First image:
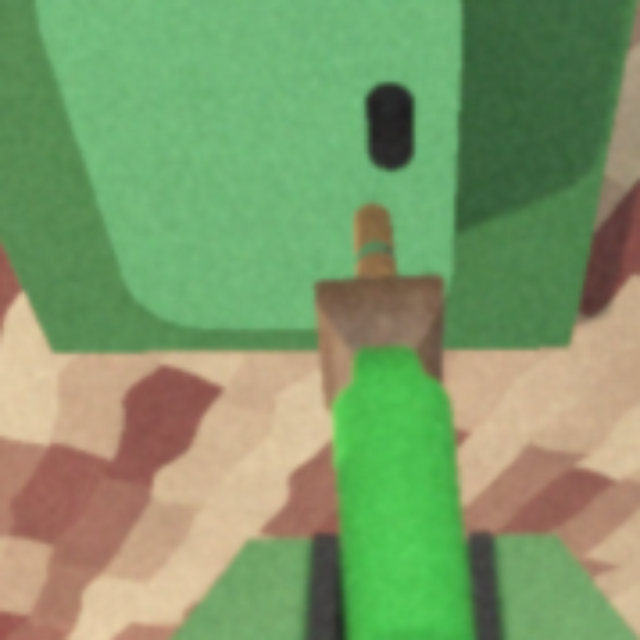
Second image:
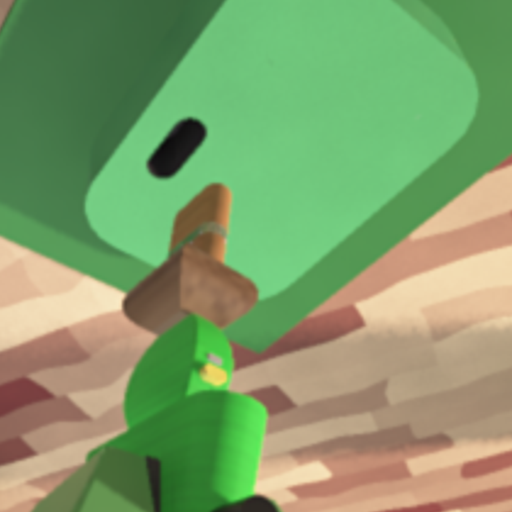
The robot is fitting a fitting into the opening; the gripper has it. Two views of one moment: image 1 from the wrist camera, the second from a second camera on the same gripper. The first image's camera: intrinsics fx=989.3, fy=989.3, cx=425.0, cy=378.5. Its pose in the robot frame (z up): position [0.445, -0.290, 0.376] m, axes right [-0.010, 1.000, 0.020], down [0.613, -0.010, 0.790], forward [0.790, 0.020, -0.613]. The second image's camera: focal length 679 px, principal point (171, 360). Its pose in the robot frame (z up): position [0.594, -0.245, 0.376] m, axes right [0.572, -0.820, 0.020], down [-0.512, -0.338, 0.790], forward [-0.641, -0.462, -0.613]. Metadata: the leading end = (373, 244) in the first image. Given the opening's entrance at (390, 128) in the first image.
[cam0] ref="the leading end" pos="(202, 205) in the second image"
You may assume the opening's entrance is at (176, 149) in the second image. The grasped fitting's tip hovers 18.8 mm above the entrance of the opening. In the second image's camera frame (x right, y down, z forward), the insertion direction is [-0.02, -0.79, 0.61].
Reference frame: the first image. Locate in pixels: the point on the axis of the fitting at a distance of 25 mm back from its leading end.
(383, 373)

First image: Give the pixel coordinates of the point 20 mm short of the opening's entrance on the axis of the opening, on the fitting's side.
(390, 229)

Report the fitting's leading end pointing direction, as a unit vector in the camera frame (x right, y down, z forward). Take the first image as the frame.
[-0.09, -0.67, 0.74]

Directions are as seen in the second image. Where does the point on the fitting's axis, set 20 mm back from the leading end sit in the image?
(188, 298)

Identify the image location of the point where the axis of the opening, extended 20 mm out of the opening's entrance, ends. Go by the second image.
(178, 219)

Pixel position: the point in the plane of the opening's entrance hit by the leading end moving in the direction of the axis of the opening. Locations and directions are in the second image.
(197, 141)

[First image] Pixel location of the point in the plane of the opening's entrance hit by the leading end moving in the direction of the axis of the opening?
(374, 150)

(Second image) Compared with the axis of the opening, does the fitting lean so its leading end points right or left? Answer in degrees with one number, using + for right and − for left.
9

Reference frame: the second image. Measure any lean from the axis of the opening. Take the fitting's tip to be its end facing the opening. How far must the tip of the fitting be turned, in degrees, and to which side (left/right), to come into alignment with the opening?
9 degrees, left

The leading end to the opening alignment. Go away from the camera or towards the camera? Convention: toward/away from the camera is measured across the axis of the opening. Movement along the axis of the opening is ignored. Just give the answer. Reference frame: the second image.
away

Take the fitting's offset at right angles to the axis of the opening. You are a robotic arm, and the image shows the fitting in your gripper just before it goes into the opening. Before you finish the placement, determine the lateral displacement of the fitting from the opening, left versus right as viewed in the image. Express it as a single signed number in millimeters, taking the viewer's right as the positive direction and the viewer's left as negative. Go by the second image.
+4 mm

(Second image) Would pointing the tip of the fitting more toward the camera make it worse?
Yes

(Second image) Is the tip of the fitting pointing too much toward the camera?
Yes
